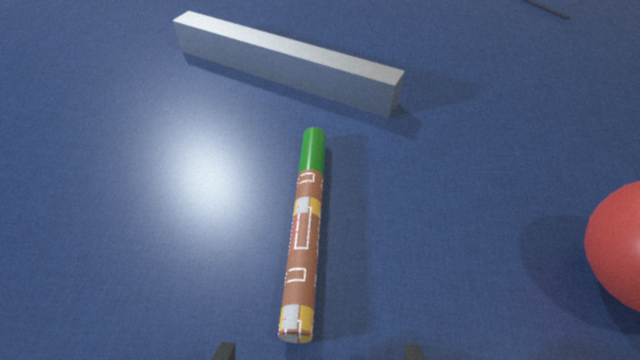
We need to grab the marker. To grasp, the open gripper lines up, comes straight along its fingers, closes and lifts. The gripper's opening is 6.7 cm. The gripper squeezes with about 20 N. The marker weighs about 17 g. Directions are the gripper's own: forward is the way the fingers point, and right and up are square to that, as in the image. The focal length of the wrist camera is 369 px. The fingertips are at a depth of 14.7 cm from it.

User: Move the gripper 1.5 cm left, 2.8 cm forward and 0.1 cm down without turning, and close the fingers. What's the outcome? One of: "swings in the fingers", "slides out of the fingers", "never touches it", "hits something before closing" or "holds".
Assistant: holds
